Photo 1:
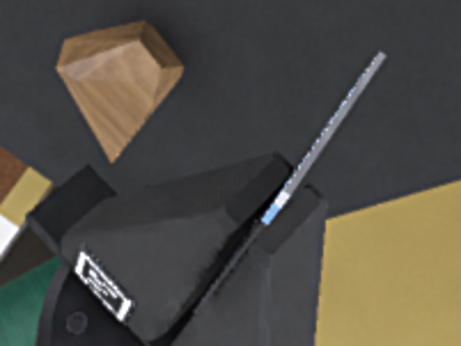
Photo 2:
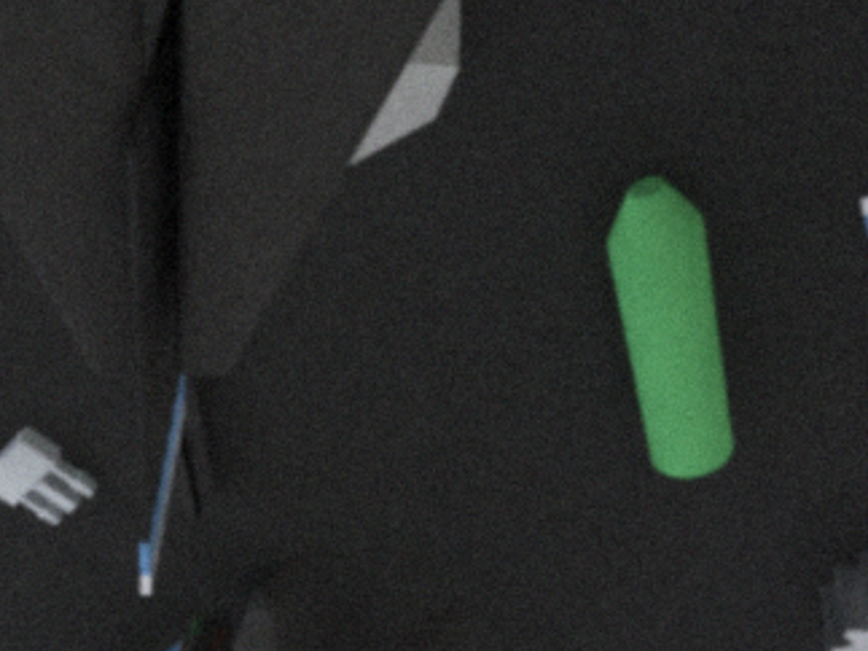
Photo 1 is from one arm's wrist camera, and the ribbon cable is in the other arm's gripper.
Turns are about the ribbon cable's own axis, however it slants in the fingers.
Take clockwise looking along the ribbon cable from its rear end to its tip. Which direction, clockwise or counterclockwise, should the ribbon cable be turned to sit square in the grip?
counterclockwise

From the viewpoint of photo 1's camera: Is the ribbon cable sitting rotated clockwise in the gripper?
no

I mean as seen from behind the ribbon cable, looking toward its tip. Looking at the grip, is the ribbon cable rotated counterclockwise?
no
